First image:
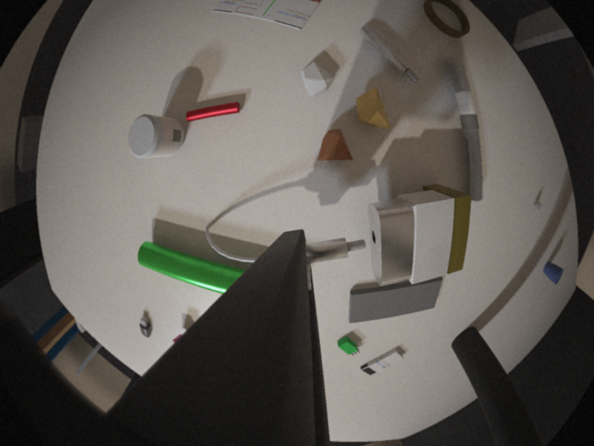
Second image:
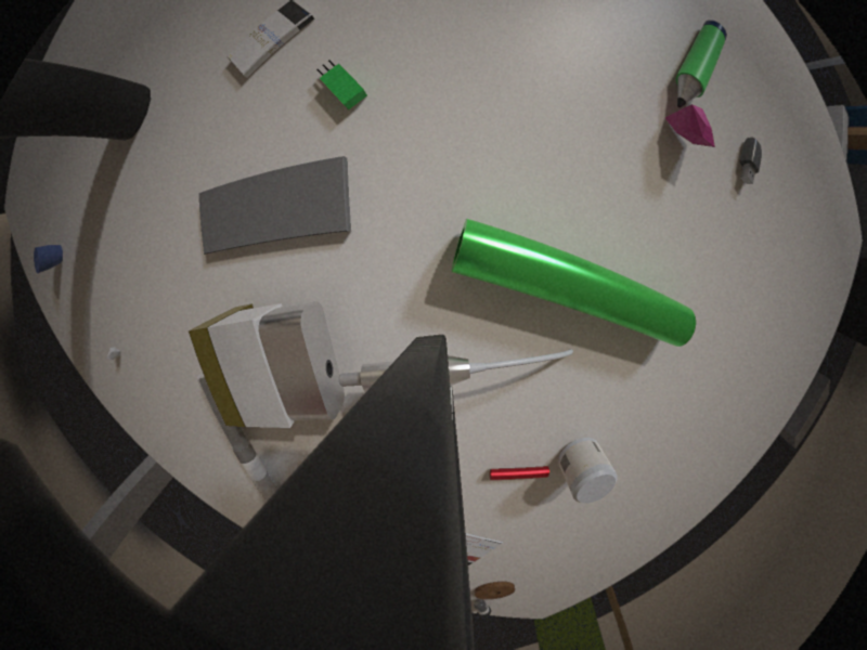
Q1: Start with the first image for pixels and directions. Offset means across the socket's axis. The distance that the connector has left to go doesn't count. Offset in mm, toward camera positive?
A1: 9 mm
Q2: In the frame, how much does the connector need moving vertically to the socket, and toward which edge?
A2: 3 mm, toward the top edge
